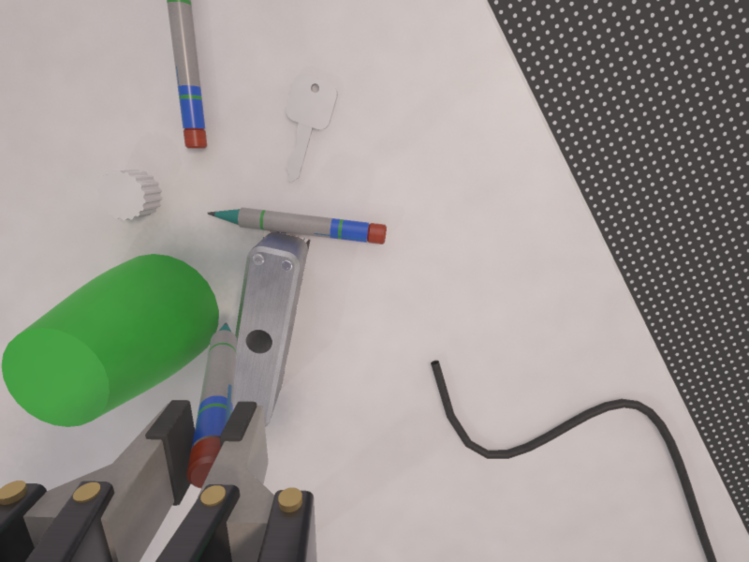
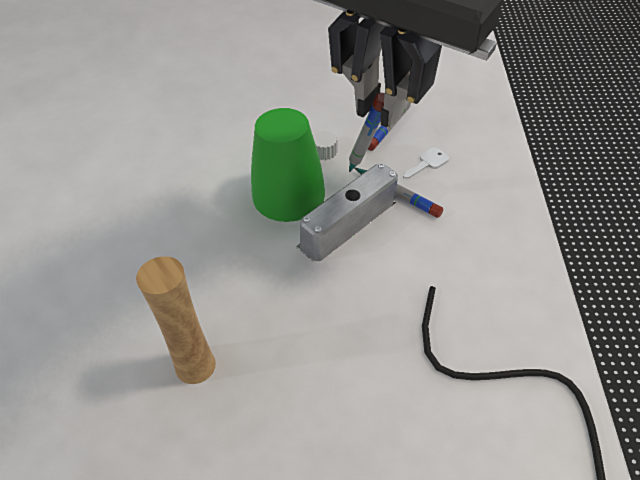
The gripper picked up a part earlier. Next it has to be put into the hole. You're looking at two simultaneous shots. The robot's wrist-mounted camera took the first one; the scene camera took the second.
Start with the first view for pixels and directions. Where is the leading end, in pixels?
(226, 323)
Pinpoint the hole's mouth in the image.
(259, 341)
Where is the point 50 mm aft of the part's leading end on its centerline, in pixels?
(218, 386)
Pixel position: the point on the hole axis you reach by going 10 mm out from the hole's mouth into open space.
(254, 351)
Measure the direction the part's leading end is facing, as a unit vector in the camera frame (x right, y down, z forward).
[-0.27, -0.33, 0.91]
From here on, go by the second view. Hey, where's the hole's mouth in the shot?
(352, 195)
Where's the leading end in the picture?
(349, 171)
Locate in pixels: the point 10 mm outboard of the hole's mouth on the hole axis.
(353, 186)
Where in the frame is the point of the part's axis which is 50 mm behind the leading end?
(366, 133)
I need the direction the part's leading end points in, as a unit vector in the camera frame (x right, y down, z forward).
[-0.21, 0.44, 0.87]
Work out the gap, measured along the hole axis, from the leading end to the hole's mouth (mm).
8 mm
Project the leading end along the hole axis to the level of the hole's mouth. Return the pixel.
(348, 178)
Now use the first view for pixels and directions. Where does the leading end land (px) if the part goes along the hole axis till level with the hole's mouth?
(231, 316)
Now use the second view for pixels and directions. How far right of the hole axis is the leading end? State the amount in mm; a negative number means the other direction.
-5
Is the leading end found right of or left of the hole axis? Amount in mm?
Left, 5 mm
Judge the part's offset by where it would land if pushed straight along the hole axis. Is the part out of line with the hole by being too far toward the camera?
No
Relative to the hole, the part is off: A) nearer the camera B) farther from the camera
B
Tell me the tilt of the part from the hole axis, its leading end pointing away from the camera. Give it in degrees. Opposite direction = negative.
8
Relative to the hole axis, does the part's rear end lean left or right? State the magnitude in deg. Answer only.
Right, 11 deg
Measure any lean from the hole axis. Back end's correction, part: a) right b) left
b
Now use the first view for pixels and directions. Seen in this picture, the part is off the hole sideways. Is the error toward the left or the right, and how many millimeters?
Toward the left, 11 mm
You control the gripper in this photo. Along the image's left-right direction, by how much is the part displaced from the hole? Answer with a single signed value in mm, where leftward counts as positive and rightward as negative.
+11 mm
